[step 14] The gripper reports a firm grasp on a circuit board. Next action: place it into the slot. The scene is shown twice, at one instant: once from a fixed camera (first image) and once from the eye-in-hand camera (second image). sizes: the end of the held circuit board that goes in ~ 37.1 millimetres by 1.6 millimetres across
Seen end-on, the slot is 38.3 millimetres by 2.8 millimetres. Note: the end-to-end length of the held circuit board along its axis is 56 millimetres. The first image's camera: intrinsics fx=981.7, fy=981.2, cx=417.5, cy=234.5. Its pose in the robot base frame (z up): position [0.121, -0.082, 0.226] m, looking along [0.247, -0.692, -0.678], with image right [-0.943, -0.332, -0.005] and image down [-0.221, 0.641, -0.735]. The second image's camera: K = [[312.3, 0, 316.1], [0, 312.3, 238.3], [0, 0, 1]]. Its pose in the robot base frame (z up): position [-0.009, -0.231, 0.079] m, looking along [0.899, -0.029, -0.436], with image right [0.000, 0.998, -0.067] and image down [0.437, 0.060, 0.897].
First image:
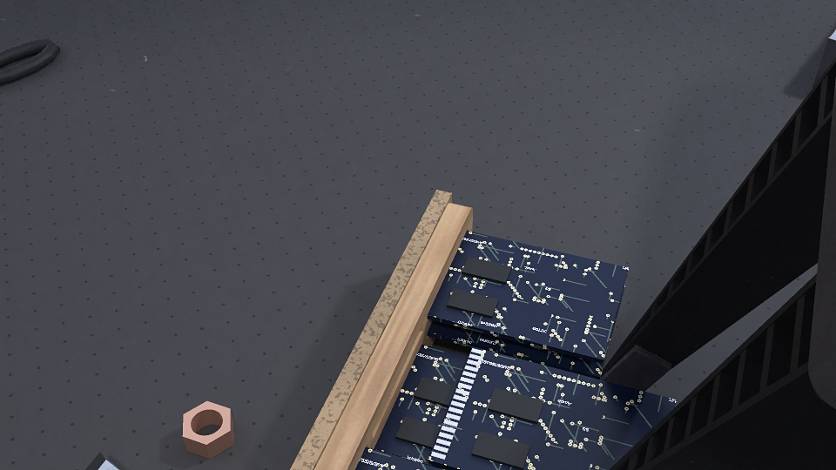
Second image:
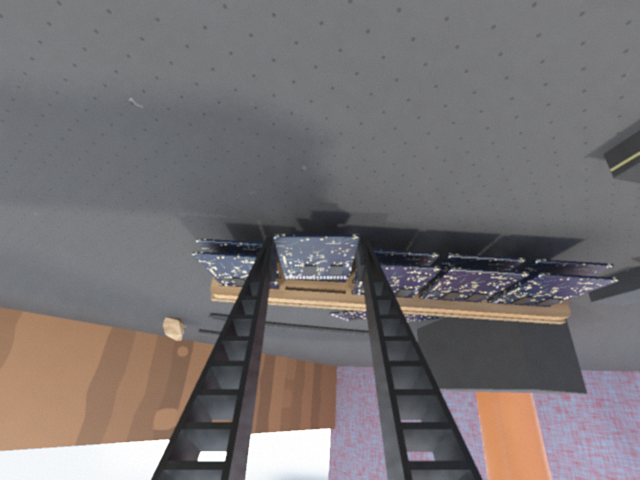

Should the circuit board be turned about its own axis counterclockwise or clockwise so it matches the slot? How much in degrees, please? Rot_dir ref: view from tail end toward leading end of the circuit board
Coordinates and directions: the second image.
Clockwise, 4 degrees
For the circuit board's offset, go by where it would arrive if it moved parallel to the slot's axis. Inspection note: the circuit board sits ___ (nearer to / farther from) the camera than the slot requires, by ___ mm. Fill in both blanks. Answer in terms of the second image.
Farther from, 3.1 mm
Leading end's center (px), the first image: (450, 402)
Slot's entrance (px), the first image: (399, 378)
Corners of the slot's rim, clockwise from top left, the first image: (422, 324), (422, 331), (372, 439), (372, 432)
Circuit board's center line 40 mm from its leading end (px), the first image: (601, 443)
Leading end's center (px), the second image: (316, 277)
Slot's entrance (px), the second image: (315, 289)
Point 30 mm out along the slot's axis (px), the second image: (315, 273)
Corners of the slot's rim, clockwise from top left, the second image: (285, 285), (346, 289), (345, 293), (284, 290)
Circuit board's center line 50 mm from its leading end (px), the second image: (316, 241)
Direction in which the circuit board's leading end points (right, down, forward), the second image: [0.00, 0.44, 0.90]
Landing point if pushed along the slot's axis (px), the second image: (316, 285)
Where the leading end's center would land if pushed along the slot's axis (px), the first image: (398, 387)
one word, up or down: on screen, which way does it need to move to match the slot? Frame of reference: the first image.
up
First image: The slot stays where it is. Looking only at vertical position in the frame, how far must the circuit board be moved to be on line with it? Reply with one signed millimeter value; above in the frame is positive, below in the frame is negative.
+2.3 mm
